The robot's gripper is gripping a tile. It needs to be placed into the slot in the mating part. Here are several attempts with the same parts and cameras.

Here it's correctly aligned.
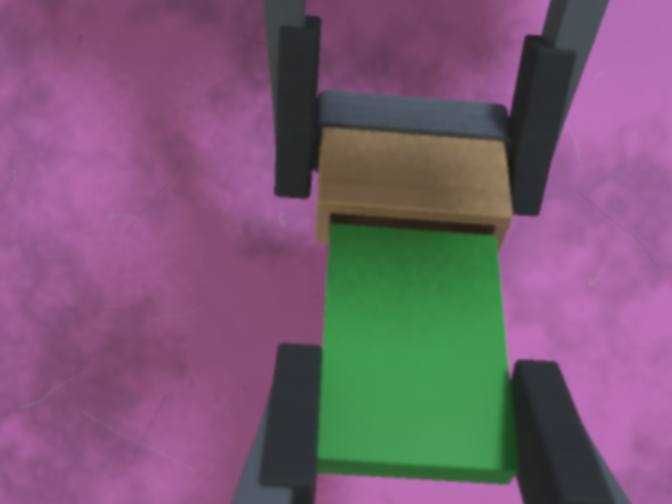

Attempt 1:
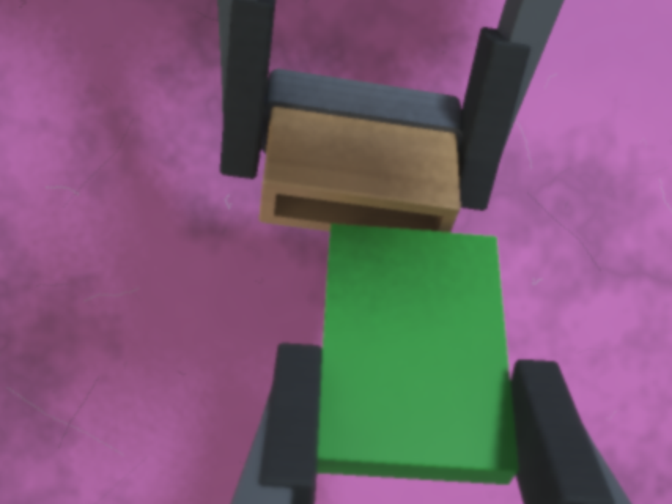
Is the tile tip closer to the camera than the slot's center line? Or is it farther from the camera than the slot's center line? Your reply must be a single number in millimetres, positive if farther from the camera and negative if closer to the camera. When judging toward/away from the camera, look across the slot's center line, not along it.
4

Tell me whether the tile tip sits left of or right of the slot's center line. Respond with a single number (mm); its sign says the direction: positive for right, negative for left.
11

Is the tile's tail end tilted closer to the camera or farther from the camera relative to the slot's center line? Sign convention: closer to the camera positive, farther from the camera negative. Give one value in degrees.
0

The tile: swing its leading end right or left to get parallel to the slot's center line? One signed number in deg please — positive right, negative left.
0
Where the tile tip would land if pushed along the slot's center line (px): (411, 229)
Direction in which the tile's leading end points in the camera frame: [0.03, -0.84, 0.55]
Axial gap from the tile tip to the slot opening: 3 mm
